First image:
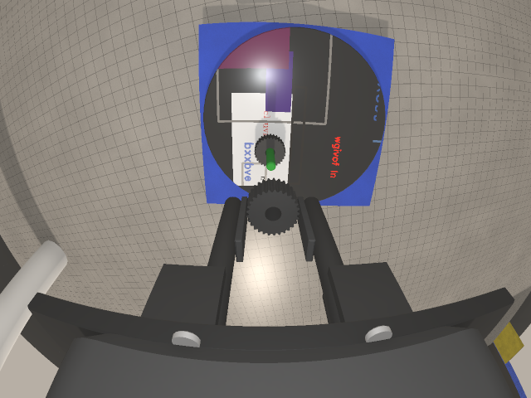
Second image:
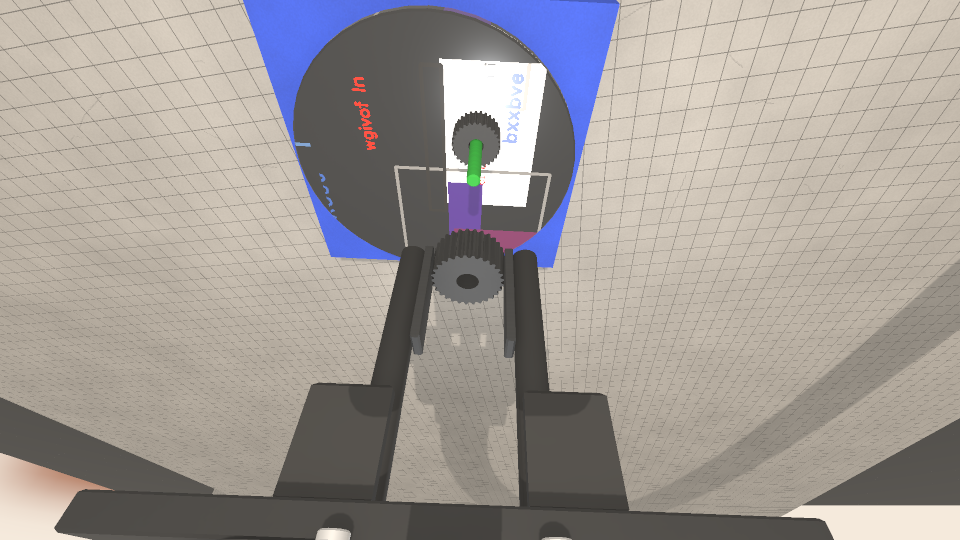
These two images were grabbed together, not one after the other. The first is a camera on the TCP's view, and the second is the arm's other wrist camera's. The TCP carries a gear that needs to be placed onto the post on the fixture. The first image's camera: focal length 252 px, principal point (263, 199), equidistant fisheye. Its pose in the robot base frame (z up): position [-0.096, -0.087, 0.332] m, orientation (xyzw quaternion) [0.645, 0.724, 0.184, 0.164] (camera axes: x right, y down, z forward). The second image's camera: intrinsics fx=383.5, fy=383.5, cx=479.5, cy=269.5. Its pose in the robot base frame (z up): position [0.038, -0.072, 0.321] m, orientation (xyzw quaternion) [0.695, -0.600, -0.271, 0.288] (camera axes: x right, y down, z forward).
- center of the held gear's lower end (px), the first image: (272, 200)
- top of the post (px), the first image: (271, 166)
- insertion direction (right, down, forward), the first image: [0.00, -0.48, 0.88]
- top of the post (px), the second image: (473, 181)
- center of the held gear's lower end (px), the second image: (469, 254)
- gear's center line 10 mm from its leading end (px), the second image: (467, 278)
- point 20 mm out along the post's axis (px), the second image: (470, 214)
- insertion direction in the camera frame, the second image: [0.03, -0.73, 0.69]
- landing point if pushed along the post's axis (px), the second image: (474, 181)
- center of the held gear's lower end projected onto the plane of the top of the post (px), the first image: (270, 167)

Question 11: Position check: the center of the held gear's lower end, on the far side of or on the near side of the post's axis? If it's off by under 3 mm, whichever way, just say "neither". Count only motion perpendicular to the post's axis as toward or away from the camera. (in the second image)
neither

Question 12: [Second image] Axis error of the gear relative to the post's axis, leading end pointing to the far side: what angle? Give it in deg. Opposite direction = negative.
0
